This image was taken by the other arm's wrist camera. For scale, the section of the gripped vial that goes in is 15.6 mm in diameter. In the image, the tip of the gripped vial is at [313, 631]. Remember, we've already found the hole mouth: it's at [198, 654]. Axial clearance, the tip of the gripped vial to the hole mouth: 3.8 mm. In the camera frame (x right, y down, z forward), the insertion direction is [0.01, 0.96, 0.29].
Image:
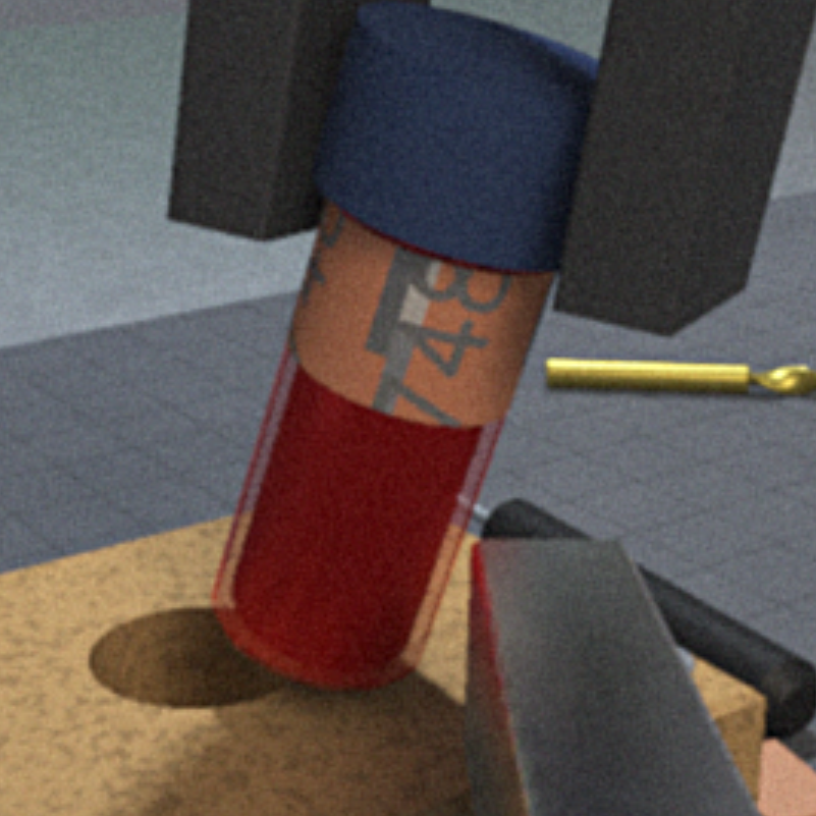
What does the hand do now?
Swing the gripped vial's top 16° left and 6° away from the camera, pivoting on its leading end. Move the gripped vial 8.4 mm left and 4.1 mm away from the camera. Then guide it straight in.
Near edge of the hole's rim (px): [196, 709]
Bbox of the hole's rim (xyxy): [88, 606, 308, 708]
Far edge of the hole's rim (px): [200, 606]
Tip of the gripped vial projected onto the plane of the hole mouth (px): [314, 678]
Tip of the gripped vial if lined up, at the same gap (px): [197, 608]
